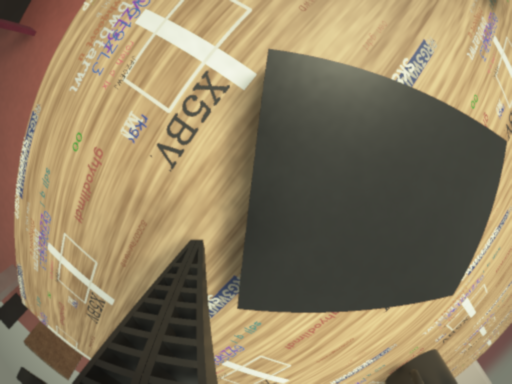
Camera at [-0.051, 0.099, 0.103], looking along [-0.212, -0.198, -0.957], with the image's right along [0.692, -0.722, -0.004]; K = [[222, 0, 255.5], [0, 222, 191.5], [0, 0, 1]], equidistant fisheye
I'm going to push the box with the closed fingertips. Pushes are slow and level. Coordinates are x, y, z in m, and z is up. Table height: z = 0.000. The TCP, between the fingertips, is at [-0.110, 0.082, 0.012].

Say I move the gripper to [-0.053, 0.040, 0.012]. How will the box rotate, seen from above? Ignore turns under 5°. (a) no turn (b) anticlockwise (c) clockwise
a
